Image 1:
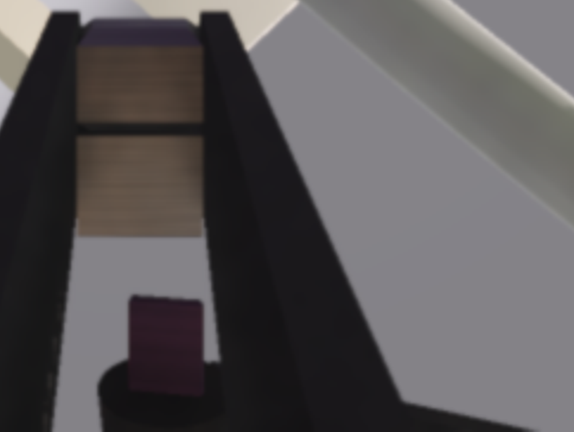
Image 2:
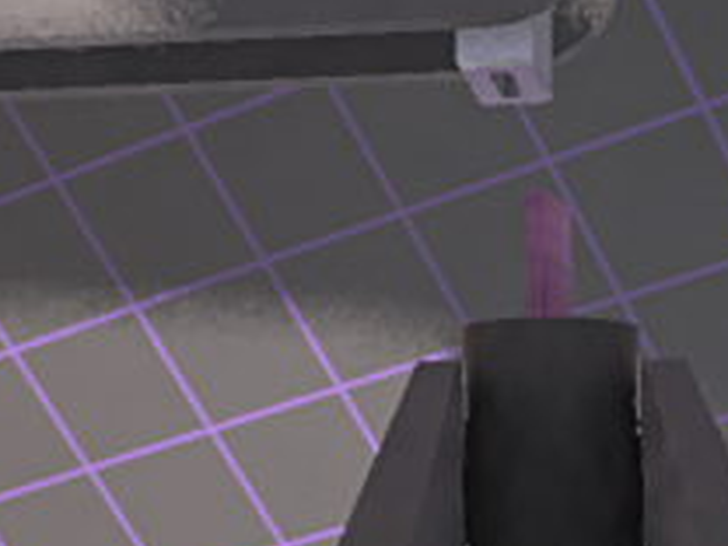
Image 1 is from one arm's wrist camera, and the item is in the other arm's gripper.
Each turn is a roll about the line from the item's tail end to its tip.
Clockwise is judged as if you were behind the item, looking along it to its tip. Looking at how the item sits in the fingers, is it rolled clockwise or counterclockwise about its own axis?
Counterclockwise

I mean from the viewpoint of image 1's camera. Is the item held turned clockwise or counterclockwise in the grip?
Clockwise
